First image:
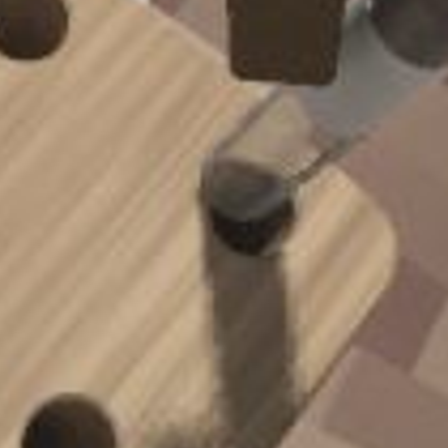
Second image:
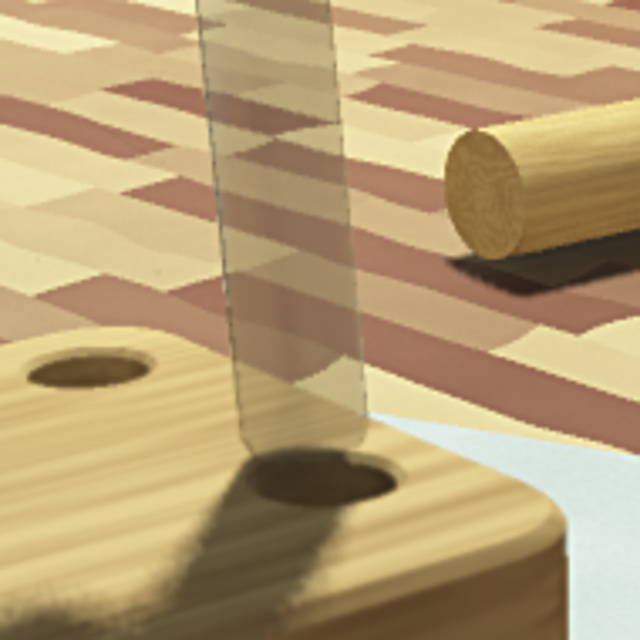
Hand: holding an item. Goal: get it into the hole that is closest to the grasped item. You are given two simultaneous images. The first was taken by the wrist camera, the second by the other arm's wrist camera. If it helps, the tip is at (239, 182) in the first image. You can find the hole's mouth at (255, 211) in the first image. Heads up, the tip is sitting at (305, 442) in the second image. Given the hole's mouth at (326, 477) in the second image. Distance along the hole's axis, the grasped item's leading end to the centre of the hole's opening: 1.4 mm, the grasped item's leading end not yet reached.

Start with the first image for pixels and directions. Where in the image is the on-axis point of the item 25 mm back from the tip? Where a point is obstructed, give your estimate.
(304, 121)
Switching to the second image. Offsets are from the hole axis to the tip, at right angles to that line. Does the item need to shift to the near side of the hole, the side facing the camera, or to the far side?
near
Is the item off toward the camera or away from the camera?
away from the camera
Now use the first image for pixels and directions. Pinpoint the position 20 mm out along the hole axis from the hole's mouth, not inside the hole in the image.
(317, 164)
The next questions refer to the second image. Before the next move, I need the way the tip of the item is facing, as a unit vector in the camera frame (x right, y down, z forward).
[0.10, 0.97, 0.20]
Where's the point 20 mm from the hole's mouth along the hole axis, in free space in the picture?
(315, 196)
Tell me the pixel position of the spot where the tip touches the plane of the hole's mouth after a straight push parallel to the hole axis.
(306, 461)
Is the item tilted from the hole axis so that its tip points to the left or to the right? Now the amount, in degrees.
3° right
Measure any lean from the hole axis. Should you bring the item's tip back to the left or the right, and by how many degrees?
The left, 3°
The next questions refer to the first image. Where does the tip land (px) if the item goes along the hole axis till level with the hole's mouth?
(235, 185)
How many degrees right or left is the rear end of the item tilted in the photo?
3° left.
